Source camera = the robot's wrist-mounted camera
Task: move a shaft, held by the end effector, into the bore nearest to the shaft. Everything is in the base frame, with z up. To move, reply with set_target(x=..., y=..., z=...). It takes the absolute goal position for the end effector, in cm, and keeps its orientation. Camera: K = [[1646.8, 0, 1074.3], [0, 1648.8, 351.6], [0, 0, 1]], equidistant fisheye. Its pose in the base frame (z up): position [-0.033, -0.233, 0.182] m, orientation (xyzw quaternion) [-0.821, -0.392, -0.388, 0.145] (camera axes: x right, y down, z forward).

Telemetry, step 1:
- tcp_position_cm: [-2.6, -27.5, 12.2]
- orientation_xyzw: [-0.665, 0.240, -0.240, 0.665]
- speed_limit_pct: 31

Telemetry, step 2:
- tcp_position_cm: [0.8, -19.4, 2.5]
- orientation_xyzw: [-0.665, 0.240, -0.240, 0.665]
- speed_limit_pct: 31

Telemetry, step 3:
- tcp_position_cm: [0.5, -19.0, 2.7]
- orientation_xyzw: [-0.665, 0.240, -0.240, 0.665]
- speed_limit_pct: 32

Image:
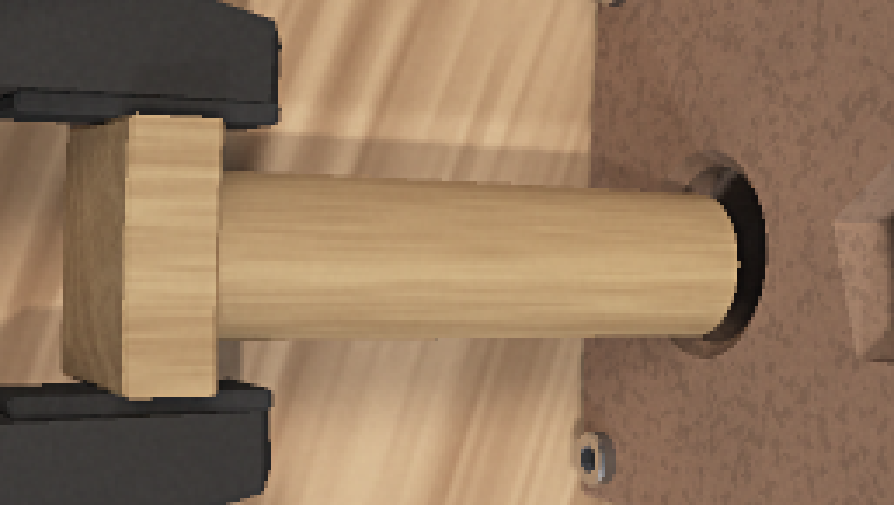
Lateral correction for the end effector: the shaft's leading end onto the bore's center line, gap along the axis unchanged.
set_target(x=0.4, y=-18.9, z=2.8)

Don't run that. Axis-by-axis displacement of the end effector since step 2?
[-0.3, 0.4, 0.2]
